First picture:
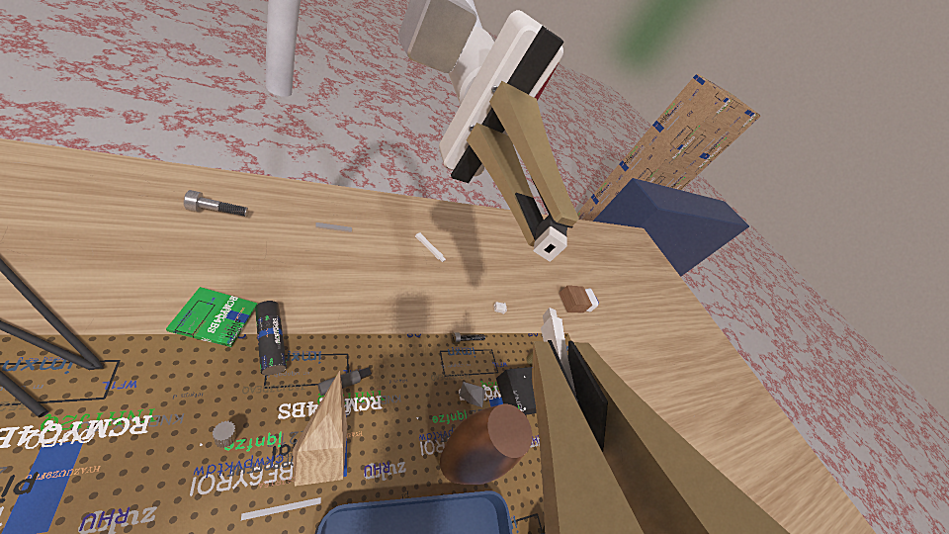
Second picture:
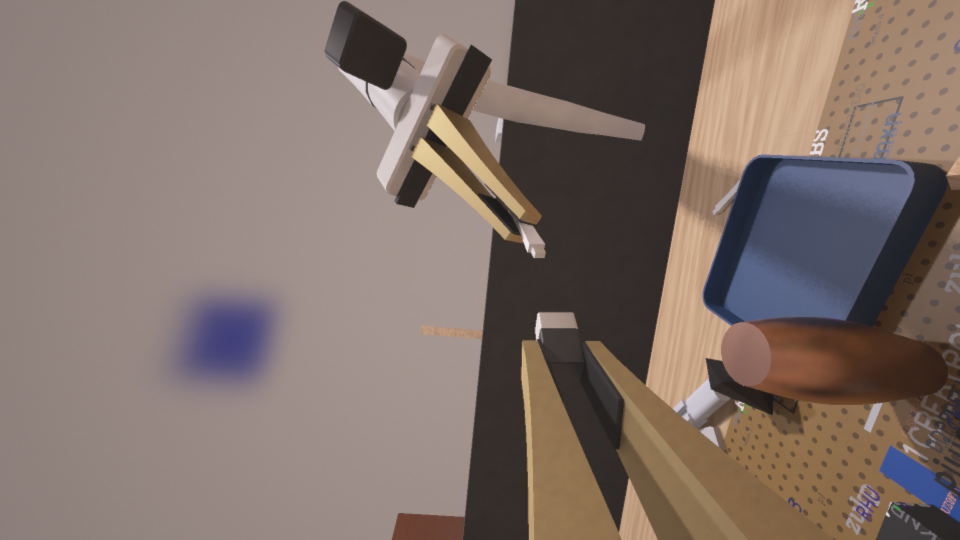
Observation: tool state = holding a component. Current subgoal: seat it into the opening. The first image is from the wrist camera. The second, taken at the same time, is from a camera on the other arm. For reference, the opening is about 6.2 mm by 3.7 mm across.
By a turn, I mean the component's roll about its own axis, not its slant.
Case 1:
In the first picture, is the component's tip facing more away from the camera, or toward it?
away
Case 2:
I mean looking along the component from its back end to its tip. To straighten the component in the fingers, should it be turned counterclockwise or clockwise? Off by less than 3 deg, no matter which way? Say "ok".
counterclockwise
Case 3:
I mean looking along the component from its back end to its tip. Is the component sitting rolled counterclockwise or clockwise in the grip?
clockwise
